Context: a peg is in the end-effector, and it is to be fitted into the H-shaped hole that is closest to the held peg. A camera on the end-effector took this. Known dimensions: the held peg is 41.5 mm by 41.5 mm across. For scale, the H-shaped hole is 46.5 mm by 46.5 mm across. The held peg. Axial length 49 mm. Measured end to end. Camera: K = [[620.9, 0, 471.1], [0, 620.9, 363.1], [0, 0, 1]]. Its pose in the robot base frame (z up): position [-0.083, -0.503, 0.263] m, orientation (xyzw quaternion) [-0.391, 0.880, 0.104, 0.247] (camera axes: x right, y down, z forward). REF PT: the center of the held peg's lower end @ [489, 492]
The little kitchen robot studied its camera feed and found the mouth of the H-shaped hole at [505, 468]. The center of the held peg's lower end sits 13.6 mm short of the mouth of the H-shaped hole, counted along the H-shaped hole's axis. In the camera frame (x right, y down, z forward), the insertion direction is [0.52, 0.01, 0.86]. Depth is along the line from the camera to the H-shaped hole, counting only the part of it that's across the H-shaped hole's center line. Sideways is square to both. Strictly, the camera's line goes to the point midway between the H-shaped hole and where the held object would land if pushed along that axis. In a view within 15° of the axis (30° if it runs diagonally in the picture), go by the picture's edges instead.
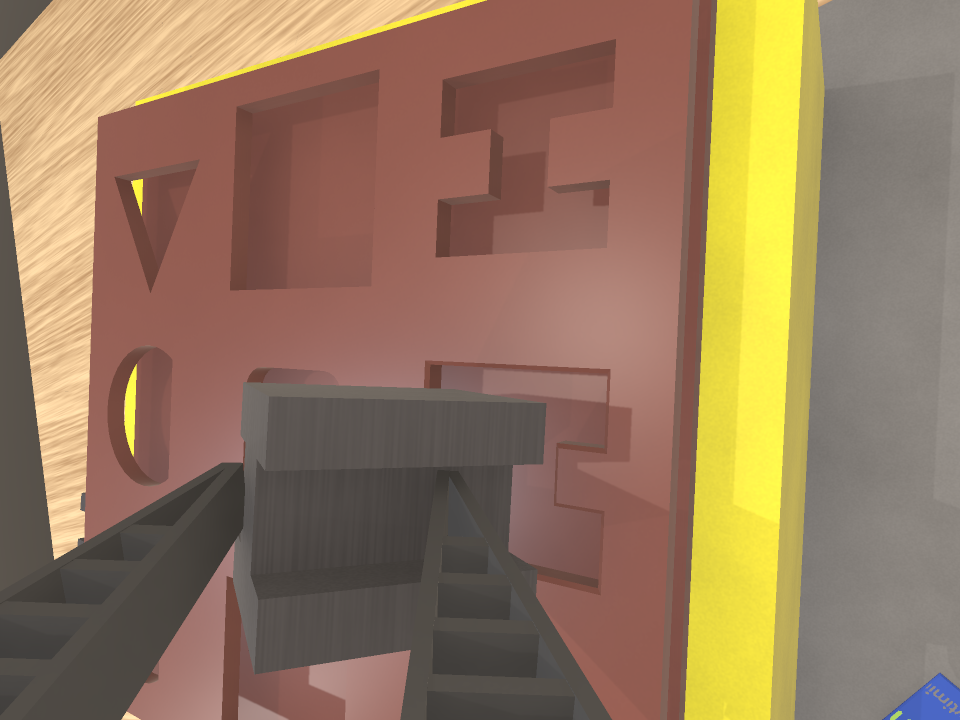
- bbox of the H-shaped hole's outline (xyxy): [421, 365, 604, 586]
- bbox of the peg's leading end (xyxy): [446, 389, 545, 626]
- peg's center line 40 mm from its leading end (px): [296, 501]
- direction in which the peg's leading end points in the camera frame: [0.90, 0.05, 0.43]
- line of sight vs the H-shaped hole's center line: 29 degrees
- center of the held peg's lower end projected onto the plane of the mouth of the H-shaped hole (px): [517, 482]
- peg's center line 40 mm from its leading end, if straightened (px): [363, 535]

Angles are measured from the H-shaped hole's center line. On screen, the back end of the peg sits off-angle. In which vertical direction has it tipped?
Up

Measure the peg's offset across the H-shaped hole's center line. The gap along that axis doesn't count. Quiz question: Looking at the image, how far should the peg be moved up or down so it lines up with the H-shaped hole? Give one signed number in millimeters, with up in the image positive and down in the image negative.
+4 mm

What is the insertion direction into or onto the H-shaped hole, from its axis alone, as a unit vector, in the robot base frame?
[0.00, 0.00, -1.00]

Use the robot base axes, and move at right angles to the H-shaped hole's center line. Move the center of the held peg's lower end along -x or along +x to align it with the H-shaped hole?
+x

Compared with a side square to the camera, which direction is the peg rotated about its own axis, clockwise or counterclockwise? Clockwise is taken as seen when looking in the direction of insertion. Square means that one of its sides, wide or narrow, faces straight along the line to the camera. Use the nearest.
clockwise

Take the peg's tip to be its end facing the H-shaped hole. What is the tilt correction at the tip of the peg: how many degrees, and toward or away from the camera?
31° away from the camera

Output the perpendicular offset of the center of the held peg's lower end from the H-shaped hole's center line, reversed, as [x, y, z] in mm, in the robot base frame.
[4.5, 0.3, 0.0]

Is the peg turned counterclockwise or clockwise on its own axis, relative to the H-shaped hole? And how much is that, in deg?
0 degrees

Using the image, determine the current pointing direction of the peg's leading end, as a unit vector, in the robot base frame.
[-0.40, -0.38, -0.83]

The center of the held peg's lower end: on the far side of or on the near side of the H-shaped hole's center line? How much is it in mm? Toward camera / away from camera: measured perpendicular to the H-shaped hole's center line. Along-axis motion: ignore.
near side, 2 mm
